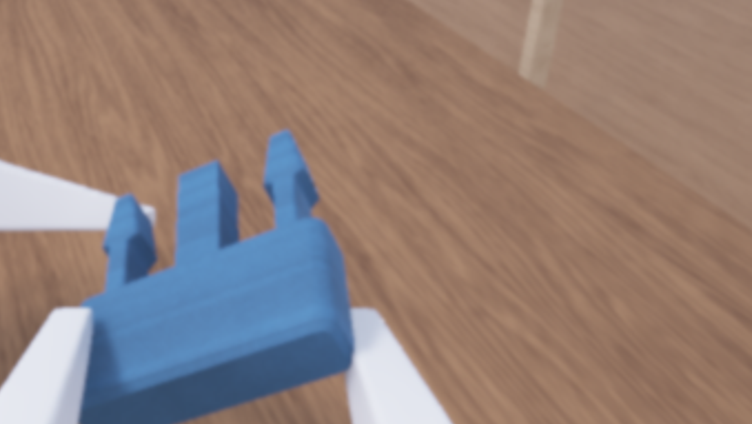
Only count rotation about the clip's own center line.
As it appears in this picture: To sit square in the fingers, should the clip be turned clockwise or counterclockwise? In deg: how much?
Clockwise, 26 degrees
